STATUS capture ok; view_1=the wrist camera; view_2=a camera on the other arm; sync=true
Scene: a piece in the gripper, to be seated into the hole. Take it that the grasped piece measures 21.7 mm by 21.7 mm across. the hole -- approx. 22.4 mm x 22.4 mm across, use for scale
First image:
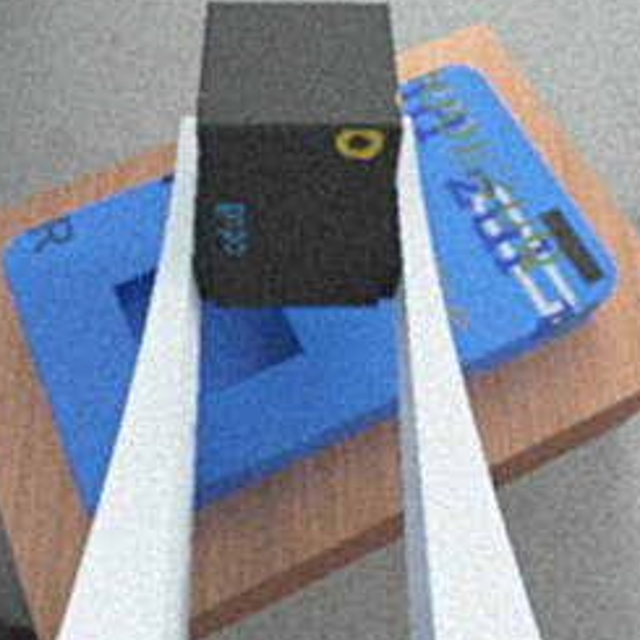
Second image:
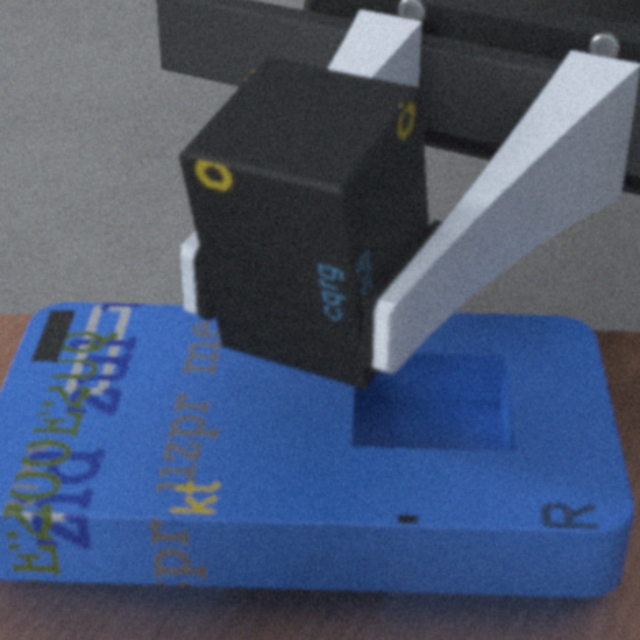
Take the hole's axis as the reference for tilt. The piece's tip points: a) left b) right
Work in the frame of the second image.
b
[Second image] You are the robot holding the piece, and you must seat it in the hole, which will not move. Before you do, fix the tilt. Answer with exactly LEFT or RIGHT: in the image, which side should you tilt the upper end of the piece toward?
RIGHT
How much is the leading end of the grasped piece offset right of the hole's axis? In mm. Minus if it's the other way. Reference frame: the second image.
-14.8
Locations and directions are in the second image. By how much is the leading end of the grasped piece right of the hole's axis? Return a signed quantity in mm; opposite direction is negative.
-14.8
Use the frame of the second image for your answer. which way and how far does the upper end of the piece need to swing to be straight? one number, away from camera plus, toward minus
+11°
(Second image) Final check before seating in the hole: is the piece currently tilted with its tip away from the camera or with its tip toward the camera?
It is tilted with its tip 11° away from the camera.
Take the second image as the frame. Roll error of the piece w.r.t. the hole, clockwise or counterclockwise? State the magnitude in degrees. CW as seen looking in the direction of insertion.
25° clockwise
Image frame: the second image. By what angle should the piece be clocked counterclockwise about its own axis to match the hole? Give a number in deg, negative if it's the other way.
+25
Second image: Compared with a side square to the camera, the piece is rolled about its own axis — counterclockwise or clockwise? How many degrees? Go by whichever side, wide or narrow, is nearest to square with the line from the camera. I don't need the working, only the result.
32° clockwise
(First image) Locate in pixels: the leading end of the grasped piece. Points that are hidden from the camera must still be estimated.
(296, 246)
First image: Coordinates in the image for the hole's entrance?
(206, 318)
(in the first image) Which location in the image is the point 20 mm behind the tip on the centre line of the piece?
(297, 144)
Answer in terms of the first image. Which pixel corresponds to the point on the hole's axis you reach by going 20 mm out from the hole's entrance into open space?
(191, 262)
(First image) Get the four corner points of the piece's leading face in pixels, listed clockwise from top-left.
(226, 191), (365, 191), (373, 307), (219, 306)
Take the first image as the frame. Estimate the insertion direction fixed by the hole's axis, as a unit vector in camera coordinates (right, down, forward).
[0.00, 0.45, 0.89]
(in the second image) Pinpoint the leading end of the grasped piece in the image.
(329, 317)
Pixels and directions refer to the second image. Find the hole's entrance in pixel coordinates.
(432, 399)
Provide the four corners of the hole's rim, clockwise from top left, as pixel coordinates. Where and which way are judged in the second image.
(355, 351), (505, 355), (516, 451), (351, 446)
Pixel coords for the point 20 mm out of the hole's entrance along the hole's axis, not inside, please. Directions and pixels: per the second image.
(439, 280)
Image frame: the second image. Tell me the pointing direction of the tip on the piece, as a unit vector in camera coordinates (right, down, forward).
[0.09, 0.70, 0.71]
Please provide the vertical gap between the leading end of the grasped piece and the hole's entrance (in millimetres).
13.1
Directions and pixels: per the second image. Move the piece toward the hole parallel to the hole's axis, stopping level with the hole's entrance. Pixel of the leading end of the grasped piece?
(328, 393)
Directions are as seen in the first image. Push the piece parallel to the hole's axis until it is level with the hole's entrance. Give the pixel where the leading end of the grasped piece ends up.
(296, 283)
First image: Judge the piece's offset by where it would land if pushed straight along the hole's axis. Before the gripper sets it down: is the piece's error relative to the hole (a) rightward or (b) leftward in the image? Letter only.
a
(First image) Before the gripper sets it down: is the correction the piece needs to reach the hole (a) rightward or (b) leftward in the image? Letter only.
b
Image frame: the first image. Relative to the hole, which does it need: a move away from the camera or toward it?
toward
